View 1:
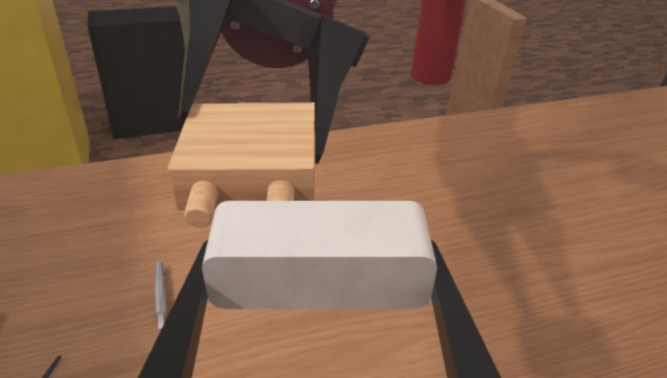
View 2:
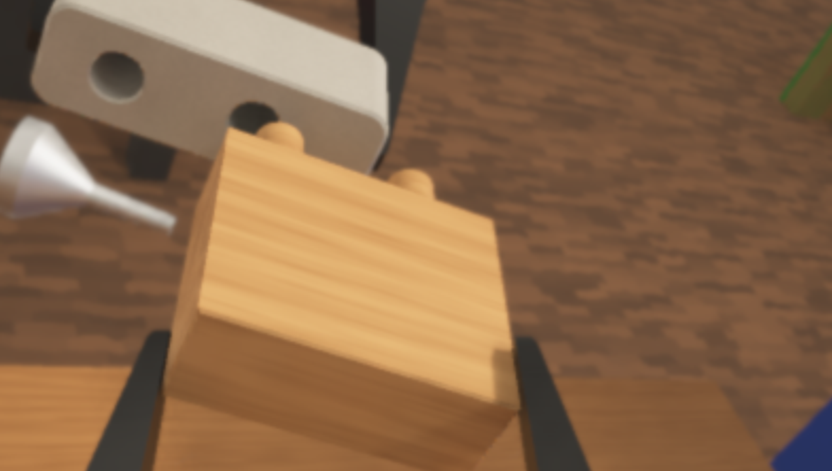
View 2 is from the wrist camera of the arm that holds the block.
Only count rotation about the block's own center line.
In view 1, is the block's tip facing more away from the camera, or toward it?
toward
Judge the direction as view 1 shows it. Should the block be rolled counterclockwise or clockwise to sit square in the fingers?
clockwise
